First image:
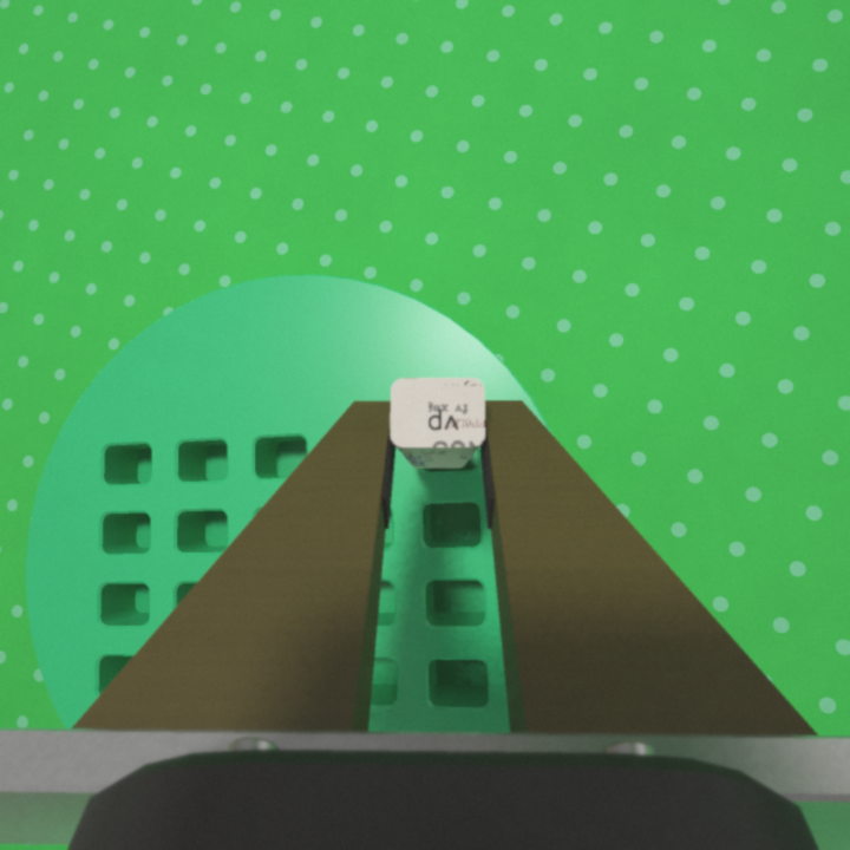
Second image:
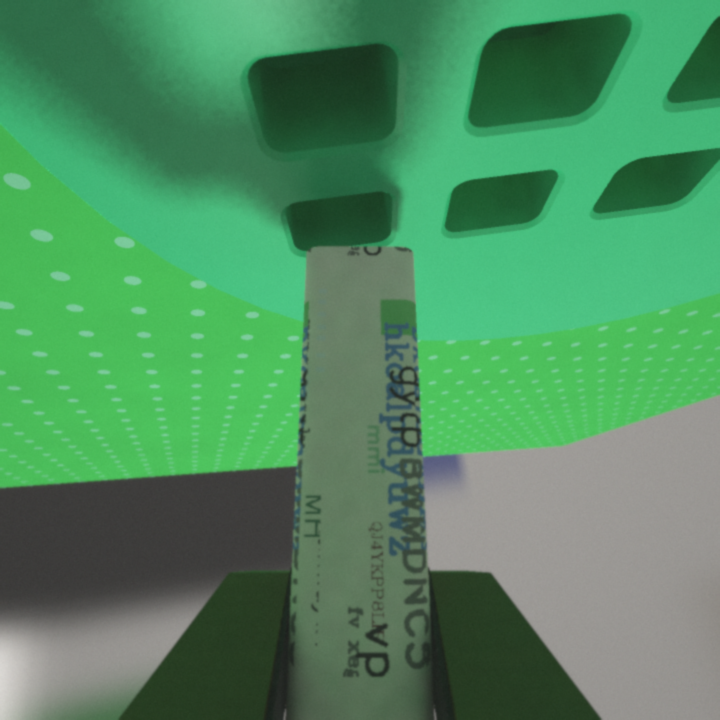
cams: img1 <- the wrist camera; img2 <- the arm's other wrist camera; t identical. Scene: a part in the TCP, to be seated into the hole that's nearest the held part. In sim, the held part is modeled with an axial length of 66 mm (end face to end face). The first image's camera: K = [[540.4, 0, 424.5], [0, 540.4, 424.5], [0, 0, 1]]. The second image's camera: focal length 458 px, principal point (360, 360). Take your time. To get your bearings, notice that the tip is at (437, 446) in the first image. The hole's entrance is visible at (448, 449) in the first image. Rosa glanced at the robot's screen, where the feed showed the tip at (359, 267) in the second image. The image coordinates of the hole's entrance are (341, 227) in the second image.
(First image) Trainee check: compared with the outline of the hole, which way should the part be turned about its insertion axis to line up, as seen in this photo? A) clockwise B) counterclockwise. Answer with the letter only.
B

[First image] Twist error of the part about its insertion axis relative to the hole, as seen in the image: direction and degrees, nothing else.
clockwise 2°

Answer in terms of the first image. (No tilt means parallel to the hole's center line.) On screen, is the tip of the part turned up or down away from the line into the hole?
down

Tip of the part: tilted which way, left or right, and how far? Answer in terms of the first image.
7° to the left

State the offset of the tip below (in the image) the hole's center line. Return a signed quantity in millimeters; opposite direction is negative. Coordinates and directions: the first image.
-0.4
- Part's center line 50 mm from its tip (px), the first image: (437, 424)
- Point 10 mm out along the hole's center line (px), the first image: (444, 447)
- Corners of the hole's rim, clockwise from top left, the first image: (419, 429), (475, 426), (477, 470), (420, 472)
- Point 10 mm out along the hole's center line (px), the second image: (348, 275)
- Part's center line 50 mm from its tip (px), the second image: (359, 590)
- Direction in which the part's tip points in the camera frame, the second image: [0.00, -0.94, 0.34]
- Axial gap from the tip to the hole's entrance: 8.6 mm
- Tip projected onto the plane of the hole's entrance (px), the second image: (353, 227)
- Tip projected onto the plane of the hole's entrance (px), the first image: (441, 448)
